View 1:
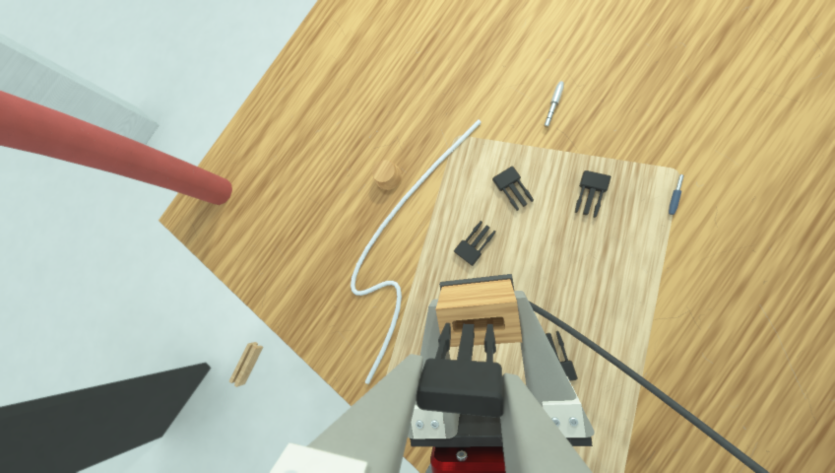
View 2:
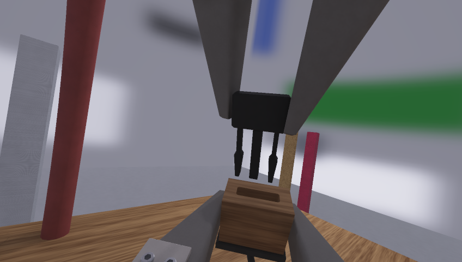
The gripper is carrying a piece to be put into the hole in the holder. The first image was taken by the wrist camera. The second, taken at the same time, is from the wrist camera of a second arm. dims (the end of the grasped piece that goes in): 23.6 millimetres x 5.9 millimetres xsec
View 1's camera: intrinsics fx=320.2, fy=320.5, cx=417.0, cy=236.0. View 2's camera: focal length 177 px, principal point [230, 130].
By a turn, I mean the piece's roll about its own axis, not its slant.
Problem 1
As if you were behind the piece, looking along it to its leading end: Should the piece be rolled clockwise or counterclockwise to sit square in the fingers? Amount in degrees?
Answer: clockwise, 11.5°
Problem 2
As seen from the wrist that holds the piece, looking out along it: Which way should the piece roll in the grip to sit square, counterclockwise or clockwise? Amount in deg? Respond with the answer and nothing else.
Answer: clockwise, 11.5°
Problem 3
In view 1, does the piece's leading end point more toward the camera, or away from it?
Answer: away
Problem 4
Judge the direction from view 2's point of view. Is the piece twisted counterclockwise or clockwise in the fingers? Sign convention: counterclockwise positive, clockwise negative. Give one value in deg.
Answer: 11.5
